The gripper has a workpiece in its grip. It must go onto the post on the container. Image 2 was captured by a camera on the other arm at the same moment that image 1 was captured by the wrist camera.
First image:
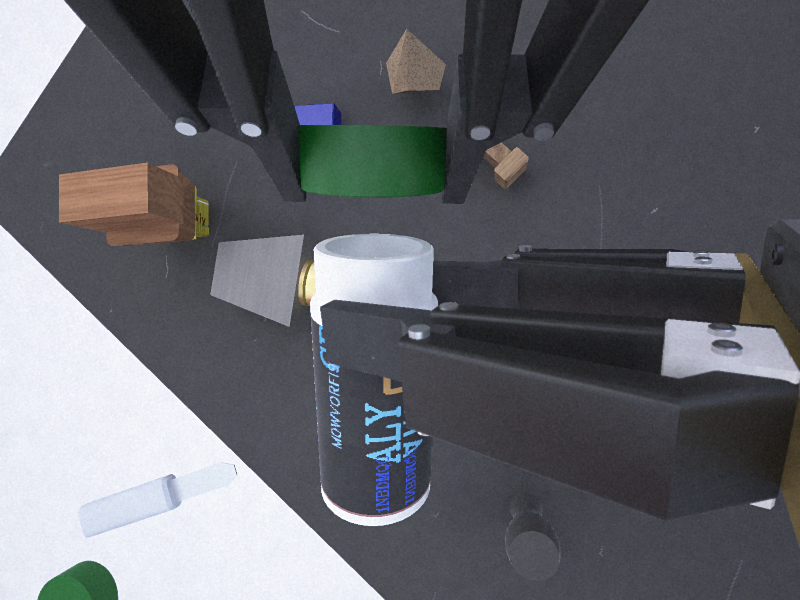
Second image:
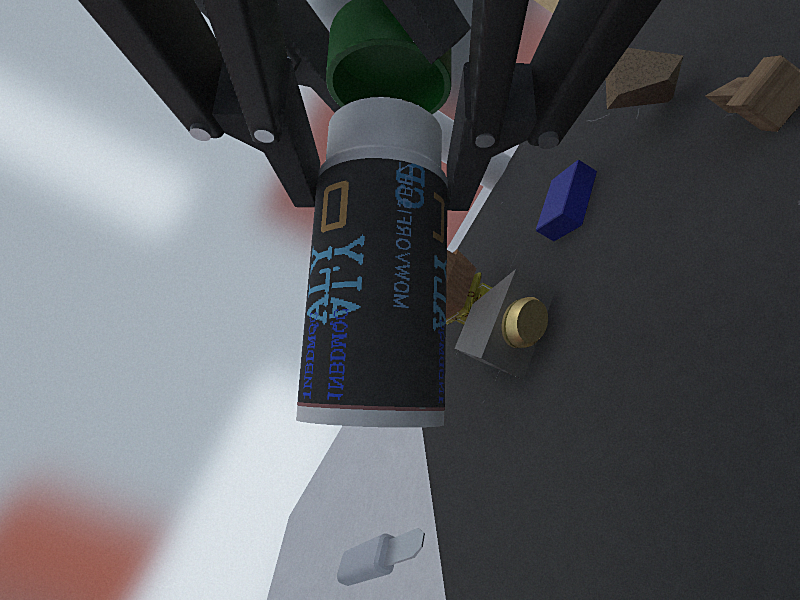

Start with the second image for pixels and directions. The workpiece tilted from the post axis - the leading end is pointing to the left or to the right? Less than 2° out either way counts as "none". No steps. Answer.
none
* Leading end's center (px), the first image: (373, 188)
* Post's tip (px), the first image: (374, 245)
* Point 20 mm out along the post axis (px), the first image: (373, 181)
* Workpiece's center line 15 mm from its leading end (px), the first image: (373, 137)
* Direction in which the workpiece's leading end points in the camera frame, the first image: [-0.01, 0.94, 0.33]
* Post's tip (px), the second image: (385, 133)
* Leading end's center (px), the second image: (388, 88)
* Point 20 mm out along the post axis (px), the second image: (388, 82)
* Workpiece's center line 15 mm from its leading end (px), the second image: (390, 51)
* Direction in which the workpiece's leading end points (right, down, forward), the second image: [-0.03, 0.97, -0.23]
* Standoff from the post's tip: 17.9 mm
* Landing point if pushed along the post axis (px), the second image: (386, 133)
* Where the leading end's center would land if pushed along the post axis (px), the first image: (374, 245)
